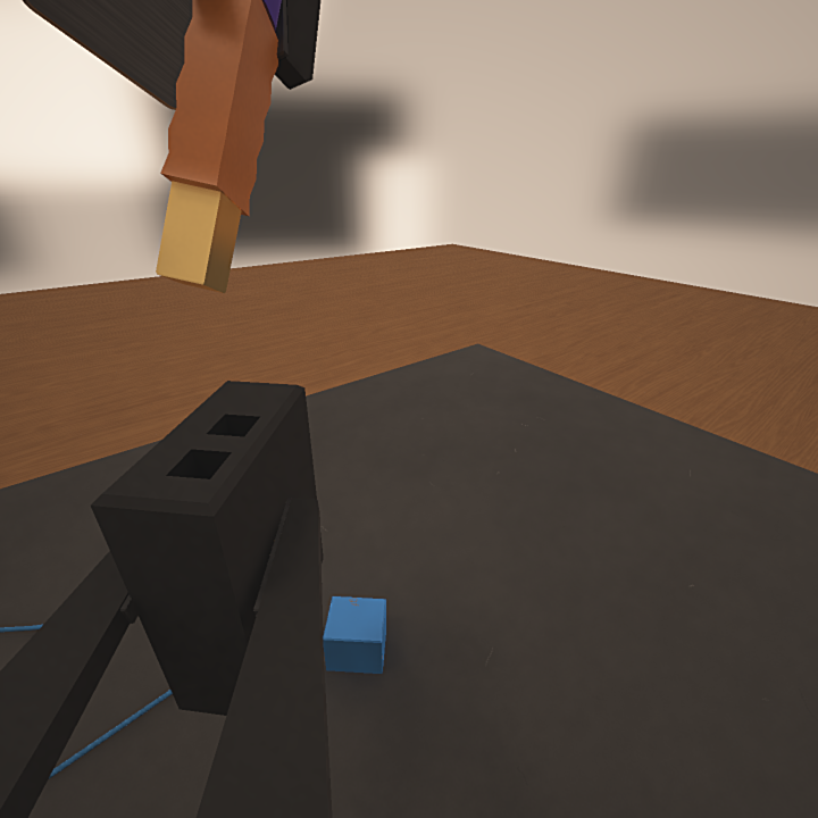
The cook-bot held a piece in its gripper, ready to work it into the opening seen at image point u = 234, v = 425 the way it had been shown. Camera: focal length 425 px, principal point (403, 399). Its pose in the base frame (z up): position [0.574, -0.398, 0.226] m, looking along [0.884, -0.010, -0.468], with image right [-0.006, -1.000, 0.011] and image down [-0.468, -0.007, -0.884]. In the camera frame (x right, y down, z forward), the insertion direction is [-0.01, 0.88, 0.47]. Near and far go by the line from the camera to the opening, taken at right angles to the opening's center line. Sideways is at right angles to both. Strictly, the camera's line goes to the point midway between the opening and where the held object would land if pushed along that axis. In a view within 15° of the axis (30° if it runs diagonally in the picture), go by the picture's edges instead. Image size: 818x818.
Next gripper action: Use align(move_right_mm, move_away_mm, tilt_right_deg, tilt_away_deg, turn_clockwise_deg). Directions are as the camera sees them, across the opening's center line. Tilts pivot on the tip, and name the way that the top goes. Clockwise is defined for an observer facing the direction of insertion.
align(1.9, 11.3, -21, -17, 2)
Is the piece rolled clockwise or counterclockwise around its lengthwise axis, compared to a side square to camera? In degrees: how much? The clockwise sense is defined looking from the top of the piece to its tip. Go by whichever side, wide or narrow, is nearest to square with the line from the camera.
Clockwise, 29 degrees
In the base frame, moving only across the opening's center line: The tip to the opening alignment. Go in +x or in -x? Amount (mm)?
+x, 11.0 mm
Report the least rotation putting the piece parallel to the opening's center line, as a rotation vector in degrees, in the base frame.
[-12, -23, 0]
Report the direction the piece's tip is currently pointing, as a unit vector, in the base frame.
[-0.39, 0.21, -0.89]
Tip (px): (192, 284)
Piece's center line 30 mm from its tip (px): (230, 78)
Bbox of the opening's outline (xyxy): [205, 414, 260, 436]
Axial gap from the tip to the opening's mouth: 31.3 mm
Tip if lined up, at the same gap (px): (202, 269)
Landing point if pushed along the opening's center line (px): (230, 456)
